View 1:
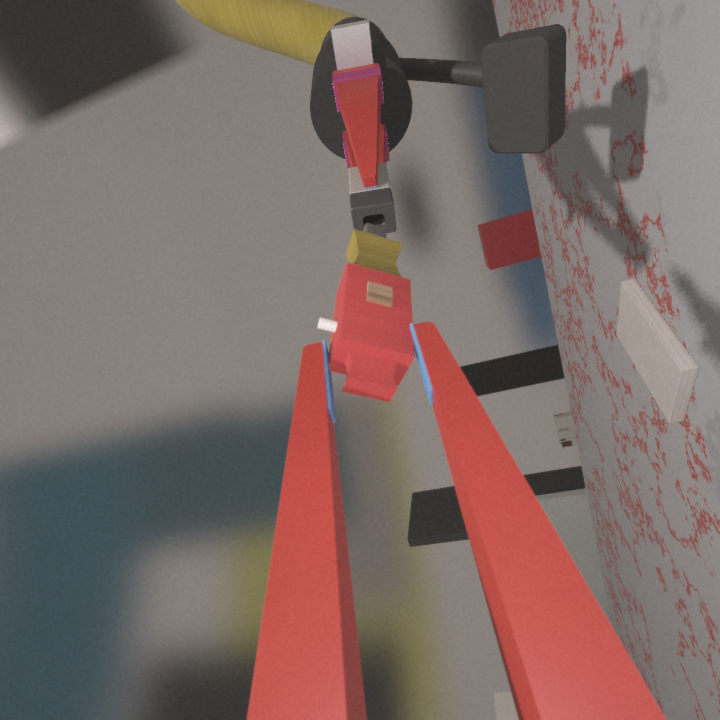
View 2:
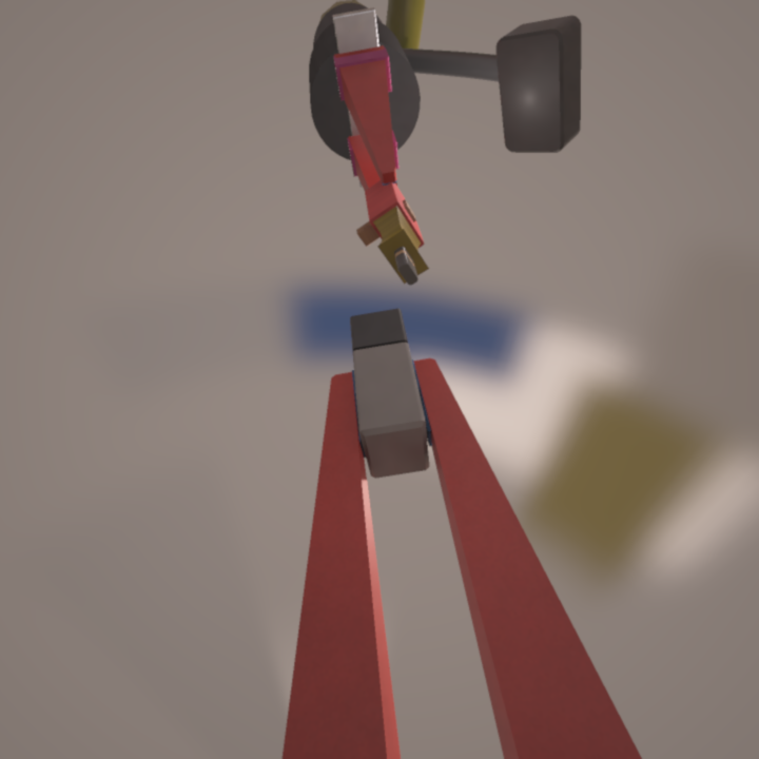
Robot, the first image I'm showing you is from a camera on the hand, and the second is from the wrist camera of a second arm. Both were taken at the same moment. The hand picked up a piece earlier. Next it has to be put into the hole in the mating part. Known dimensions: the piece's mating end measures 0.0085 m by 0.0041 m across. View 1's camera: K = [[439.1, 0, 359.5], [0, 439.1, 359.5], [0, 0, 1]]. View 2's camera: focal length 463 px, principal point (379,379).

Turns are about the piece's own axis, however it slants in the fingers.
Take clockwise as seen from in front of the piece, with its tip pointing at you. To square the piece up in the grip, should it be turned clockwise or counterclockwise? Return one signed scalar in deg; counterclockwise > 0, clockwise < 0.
-25
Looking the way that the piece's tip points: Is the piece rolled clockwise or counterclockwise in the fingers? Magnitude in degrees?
clockwise, 25°
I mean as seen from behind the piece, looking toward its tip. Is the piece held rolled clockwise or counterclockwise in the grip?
clockwise
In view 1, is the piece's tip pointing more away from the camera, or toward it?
away
